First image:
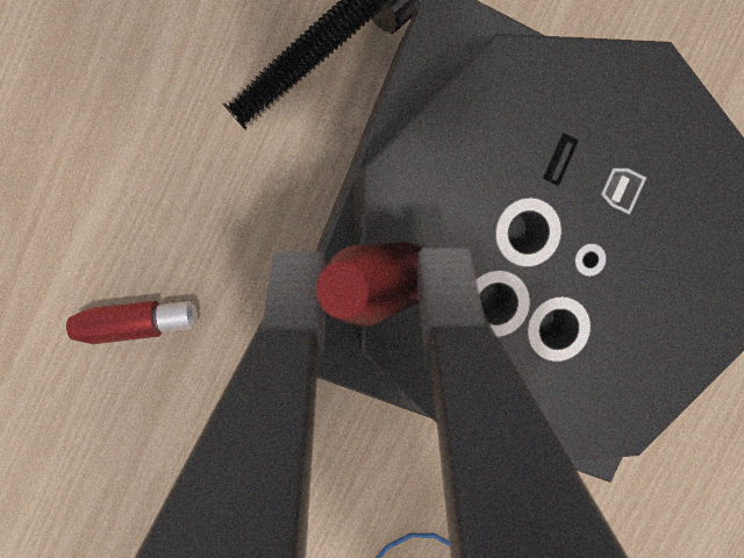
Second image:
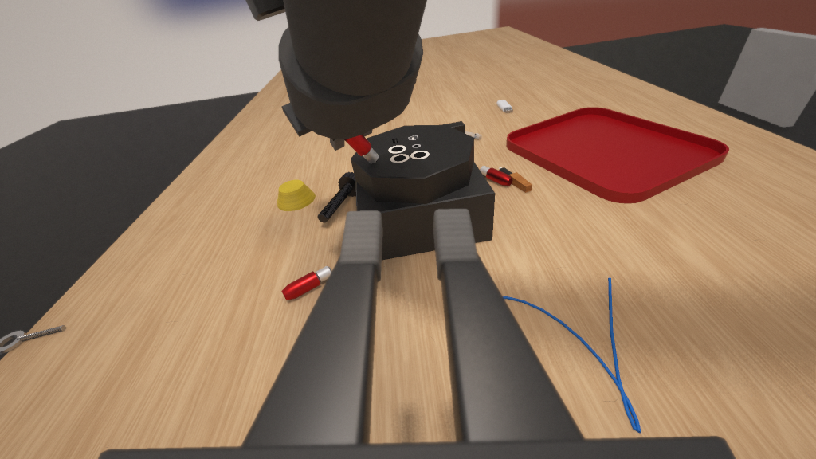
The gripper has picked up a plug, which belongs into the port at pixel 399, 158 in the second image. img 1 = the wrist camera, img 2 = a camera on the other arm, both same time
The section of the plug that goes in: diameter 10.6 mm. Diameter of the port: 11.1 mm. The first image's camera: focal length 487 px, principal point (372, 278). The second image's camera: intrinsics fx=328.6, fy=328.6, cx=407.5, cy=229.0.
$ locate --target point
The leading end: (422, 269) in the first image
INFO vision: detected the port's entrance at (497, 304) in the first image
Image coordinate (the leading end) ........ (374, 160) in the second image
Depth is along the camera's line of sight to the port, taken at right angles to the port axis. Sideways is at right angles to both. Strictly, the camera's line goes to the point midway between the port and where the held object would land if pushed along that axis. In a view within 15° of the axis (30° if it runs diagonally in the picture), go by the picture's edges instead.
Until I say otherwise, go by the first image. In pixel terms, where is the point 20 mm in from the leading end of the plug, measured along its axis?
(394, 276)
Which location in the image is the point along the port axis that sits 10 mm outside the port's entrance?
(513, 311)
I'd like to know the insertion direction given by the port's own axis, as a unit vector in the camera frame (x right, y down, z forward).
[-0.12, -0.13, 0.98]
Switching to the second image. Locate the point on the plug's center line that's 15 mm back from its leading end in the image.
(364, 148)
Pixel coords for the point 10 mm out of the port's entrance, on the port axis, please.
(398, 147)
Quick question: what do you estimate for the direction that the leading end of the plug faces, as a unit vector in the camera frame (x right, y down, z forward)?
[0.53, 0.49, 0.69]
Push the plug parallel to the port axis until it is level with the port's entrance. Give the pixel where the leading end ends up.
(375, 162)
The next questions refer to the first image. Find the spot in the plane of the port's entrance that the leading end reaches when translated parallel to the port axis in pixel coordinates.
(421, 268)
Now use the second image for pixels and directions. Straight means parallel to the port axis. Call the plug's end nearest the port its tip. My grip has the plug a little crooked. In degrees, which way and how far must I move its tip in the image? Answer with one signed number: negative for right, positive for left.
28°
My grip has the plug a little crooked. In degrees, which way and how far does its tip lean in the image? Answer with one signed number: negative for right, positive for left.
-28°
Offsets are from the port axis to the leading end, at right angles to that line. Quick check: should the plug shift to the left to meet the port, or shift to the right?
It should shift to the right.
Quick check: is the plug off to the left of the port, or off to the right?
It's off to the left.
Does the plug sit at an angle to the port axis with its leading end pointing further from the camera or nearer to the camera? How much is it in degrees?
11° further
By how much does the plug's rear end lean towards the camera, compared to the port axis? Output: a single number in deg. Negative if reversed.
11
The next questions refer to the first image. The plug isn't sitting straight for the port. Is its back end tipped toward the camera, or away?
Toward
